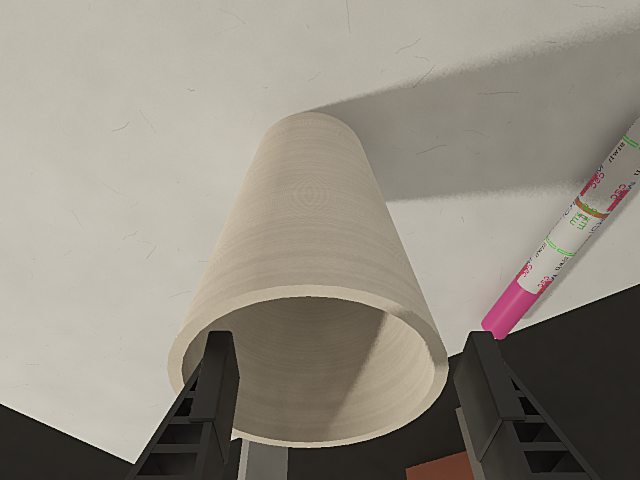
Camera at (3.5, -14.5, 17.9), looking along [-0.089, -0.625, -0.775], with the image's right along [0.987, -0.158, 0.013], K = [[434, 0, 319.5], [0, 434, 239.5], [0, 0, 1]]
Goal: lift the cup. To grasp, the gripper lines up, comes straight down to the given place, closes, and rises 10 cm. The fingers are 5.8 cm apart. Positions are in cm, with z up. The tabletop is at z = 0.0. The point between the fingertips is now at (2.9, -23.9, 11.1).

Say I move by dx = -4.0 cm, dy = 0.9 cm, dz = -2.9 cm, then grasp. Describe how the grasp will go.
It's held firmly, and lifts cleanly.

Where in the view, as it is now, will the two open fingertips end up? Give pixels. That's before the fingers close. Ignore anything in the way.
(114, 271) and (304, 272)

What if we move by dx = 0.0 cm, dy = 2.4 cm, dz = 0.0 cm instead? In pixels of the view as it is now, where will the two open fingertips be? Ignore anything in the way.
(206, 291) and (464, 291)

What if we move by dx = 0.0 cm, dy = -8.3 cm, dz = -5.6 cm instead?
(300, 361) and (421, 361)

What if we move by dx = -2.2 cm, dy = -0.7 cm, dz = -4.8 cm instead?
(199, 259) and (360, 260)

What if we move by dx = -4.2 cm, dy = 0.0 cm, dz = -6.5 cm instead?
(153, 223) and (304, 224)
